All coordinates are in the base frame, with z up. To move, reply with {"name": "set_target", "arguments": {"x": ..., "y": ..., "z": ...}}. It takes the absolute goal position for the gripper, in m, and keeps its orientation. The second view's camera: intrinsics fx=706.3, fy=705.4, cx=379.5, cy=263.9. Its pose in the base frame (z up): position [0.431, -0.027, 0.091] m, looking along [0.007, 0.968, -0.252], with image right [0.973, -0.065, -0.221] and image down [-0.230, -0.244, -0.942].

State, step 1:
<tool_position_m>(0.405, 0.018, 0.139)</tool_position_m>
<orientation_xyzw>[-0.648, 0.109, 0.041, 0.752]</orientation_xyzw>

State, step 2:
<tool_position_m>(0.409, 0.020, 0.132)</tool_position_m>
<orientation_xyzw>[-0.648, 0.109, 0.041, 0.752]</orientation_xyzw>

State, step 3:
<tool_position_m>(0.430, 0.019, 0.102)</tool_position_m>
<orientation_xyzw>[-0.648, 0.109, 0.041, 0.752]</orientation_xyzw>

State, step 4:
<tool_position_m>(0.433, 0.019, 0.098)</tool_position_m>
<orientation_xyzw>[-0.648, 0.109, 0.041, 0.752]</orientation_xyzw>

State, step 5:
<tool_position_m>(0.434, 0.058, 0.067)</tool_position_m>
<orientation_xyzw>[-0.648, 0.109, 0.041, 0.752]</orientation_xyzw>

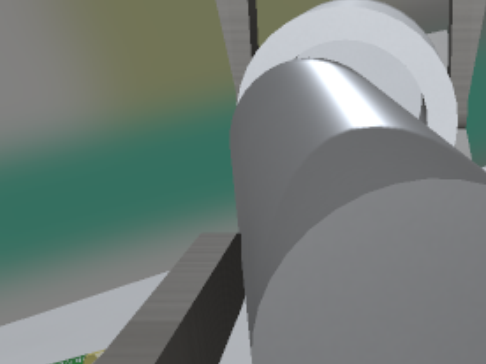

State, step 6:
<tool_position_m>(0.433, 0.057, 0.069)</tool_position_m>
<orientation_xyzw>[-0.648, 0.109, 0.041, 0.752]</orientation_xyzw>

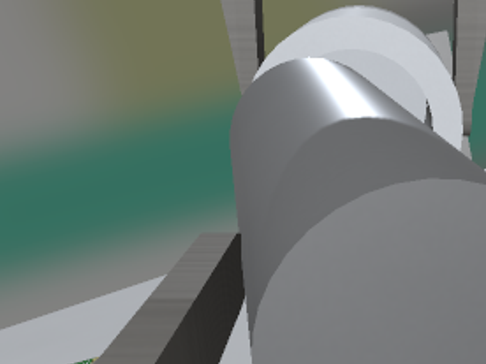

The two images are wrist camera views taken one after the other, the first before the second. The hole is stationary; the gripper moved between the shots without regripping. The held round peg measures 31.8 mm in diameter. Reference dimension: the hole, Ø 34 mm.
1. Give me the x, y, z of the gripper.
(0.433, 0.057, 0.069)

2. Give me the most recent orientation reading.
[-0.648, 0.109, 0.041, 0.752]

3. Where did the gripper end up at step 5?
(0.434, 0.058, 0.067)
